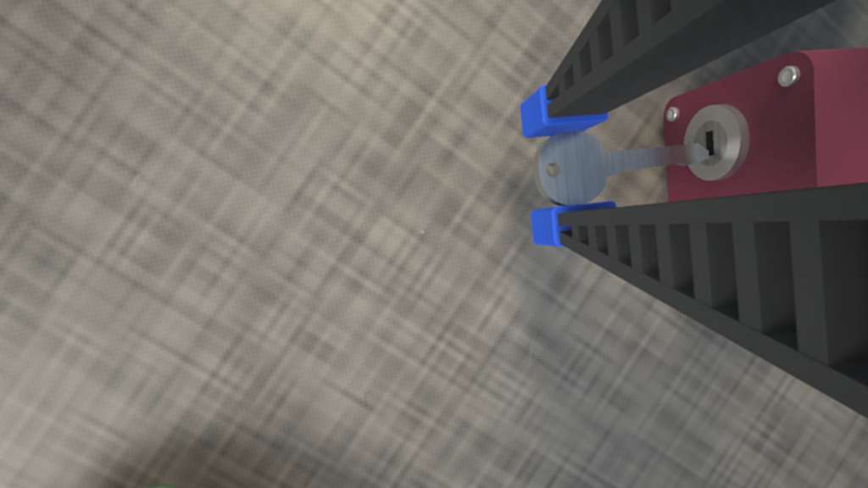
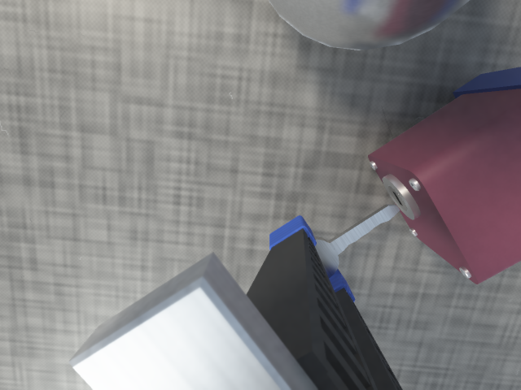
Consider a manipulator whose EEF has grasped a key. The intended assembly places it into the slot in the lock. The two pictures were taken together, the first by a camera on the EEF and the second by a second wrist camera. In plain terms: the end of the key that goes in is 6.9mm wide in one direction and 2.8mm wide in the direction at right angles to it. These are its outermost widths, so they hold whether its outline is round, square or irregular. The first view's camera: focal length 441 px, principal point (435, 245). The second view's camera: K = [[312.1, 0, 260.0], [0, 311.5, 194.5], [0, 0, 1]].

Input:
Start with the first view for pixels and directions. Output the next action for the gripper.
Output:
Turn the key 2 degrees clockwise, as seen from its tail end. Move the key 3.2 mm up in the image and 0.6 mm away from the camera. Then push it straight in.
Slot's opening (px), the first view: (709, 143)
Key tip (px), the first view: (704, 155)
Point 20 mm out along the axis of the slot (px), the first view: (646, 149)
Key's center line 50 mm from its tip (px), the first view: (542, 171)
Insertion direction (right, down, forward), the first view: [0.98, -0.11, 0.14]
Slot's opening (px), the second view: (397, 198)
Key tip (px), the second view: (397, 207)
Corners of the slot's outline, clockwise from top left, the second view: (392, 190), (395, 192), (403, 206), (400, 204)
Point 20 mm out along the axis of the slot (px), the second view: (356, 223)
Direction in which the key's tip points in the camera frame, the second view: [0.82, -0.56, -0.12]
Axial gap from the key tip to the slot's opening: 2.1 mm
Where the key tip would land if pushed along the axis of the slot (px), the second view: (401, 204)
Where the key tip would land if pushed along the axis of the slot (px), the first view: (711, 154)
